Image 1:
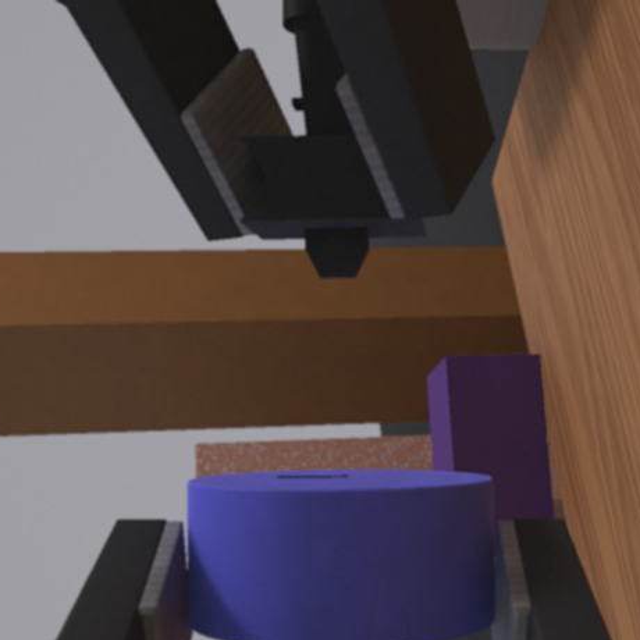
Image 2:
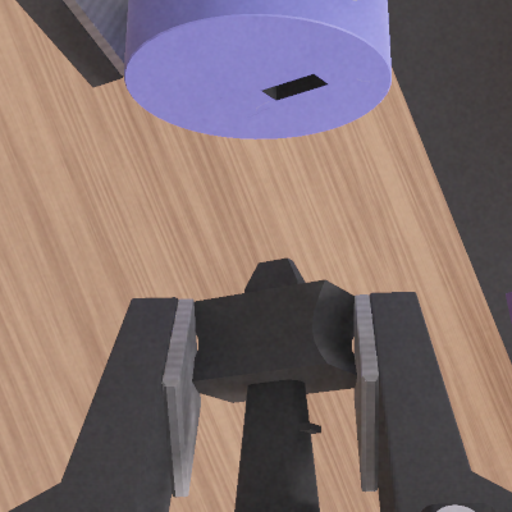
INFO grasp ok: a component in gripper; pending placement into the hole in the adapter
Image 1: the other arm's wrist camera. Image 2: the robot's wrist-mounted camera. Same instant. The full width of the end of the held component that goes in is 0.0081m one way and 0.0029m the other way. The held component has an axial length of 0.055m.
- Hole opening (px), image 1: [312, 476]
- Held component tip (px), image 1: [337, 277]
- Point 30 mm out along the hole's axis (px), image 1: [310, 244]
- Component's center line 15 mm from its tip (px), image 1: [336, 161]
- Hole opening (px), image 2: [294, 87]
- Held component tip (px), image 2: [275, 261]
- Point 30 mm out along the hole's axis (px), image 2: [297, 288]
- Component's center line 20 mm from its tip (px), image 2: [276, 411]
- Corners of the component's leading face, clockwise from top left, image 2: [258, 262], [287, 257], [293, 260], [264, 265]
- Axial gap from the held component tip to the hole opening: 25.7 mm
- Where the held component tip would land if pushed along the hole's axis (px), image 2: [274, 93]
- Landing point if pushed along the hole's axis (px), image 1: [339, 476]
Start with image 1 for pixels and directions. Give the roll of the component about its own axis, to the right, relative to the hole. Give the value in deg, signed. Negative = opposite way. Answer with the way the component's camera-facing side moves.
-6
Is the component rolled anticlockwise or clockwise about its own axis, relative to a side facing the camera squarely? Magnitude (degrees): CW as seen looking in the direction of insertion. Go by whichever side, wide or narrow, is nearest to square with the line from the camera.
7 degrees clockwise
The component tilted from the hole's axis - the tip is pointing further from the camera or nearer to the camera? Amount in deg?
0 degrees
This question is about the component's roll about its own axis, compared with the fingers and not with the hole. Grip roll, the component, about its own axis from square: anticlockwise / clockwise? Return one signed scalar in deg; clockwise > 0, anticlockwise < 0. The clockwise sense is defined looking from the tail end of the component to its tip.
-27
